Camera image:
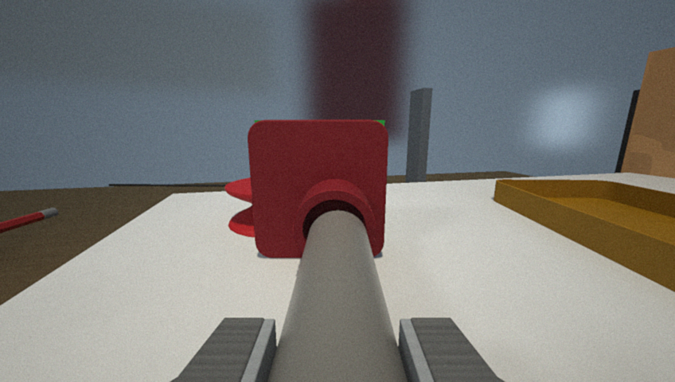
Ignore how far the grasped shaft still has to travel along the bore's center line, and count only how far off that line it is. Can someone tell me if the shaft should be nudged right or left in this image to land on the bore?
It should be nudged left.
